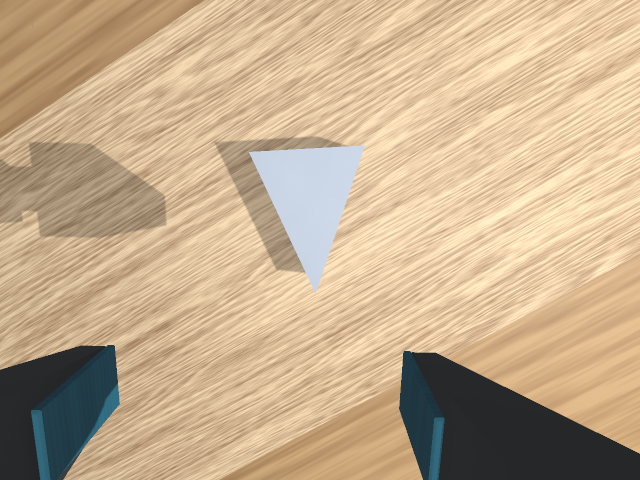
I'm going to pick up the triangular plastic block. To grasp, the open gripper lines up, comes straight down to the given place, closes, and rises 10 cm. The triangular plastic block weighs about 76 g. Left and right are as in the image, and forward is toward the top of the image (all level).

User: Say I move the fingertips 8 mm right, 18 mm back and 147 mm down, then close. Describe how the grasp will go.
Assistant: It's held firmly, and lifts cleanly.
